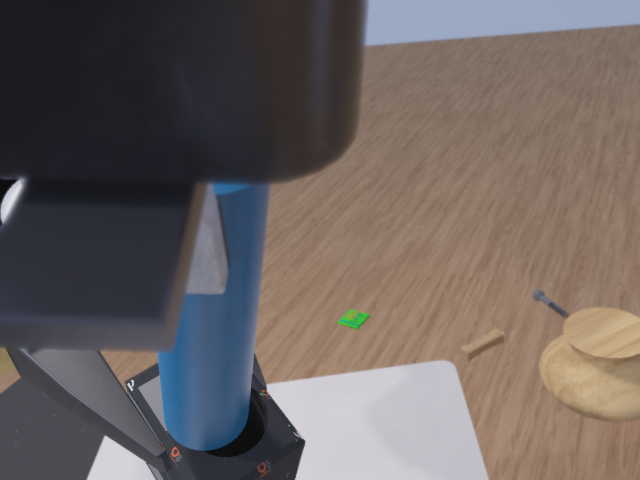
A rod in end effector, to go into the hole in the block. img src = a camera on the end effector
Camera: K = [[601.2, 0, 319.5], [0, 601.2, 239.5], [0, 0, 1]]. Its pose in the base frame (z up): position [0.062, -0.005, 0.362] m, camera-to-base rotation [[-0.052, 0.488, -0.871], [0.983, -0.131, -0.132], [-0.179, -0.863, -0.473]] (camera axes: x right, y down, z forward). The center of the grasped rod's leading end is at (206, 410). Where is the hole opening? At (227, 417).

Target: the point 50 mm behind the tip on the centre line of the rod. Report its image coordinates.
(206, 323)
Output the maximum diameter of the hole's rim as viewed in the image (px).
82 px
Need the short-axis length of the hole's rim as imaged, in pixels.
76 px
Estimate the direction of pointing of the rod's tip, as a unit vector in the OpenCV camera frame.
[-0.13, 0.70, 0.70]
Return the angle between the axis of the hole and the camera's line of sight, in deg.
23.7°
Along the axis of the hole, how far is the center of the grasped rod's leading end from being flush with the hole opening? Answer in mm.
9.2 mm
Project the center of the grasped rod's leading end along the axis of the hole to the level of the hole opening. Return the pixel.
(207, 421)
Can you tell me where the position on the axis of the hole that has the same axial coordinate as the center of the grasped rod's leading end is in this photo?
(228, 406)
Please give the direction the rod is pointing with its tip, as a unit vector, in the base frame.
[-0.26, -0.31, -0.91]
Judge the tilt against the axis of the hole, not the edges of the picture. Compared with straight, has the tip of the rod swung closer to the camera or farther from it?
closer
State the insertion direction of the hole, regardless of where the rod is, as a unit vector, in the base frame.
[-0.34, -0.31, -0.89]
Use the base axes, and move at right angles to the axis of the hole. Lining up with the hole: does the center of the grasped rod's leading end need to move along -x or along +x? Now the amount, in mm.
-x, 2.6 mm
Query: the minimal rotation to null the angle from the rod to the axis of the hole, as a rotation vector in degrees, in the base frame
[0, 4, -1]
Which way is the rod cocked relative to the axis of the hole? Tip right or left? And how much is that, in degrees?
left, 0.8°
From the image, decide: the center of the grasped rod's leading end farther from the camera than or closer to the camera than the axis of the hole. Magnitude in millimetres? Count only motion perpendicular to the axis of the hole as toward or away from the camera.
closer, 1.2 mm
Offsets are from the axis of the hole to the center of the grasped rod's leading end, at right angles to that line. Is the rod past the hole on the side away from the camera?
No
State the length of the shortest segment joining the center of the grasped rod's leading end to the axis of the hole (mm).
7.4 mm
